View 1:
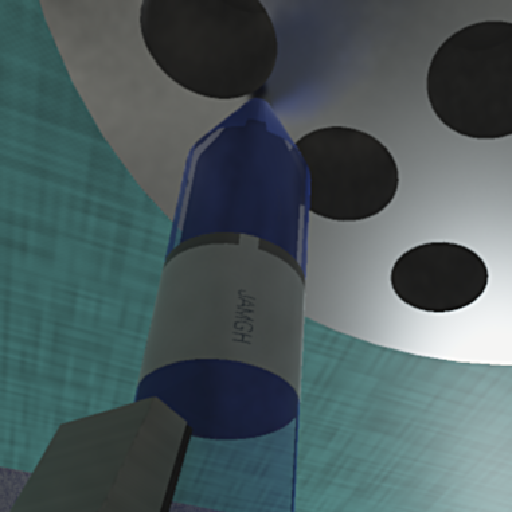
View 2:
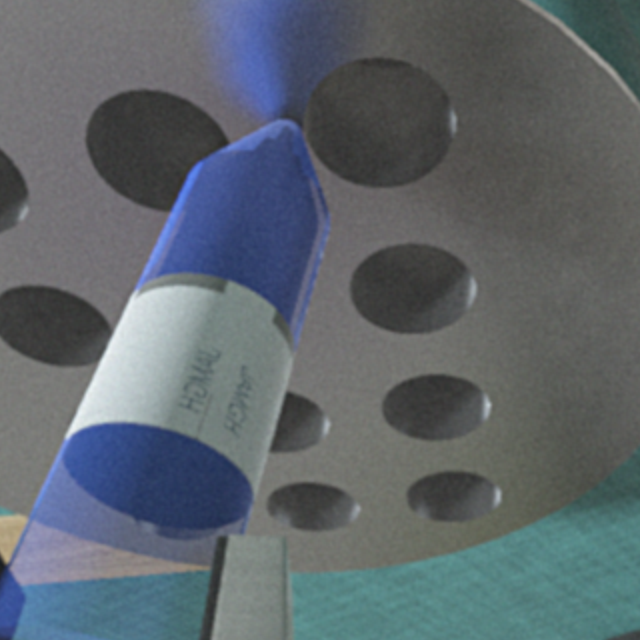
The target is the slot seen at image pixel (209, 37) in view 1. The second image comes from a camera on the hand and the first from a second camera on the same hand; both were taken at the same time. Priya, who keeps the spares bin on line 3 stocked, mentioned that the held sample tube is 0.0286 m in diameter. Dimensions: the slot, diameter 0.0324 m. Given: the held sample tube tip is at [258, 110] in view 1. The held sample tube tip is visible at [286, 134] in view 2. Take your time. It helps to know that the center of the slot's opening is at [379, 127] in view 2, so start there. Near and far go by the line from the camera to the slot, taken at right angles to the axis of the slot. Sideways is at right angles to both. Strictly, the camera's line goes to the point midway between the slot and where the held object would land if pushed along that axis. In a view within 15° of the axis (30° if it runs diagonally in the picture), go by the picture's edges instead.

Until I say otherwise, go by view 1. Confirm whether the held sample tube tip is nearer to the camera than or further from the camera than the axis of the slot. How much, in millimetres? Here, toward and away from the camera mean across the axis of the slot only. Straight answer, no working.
Further, 11 mm
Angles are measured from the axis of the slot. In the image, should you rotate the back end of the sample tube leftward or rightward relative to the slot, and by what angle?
Leftward, 6°
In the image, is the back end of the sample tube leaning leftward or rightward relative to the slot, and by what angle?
Rightward, 6°
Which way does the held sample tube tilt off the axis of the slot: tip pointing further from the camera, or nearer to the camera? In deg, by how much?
Nearer, 3 degrees
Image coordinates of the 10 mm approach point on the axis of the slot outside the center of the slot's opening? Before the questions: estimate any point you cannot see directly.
[200, 57]
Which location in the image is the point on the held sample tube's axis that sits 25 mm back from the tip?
[249, 174]
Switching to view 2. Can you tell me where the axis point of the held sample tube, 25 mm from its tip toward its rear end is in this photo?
[258, 209]
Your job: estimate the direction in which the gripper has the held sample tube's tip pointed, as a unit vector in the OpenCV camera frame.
[0.13, -0.76, 0.64]
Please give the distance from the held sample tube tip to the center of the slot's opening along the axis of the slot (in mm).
3 mm
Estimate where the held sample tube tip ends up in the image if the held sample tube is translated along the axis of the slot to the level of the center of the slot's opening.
[287, 126]
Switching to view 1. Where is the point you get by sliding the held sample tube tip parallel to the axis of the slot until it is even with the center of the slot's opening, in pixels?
[259, 104]
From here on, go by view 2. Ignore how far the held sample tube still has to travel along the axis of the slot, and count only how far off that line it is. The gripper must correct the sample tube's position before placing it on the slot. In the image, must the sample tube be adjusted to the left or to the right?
To the right
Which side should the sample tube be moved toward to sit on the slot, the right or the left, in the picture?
right
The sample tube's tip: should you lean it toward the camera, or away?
away
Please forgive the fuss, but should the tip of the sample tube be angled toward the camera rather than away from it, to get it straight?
No
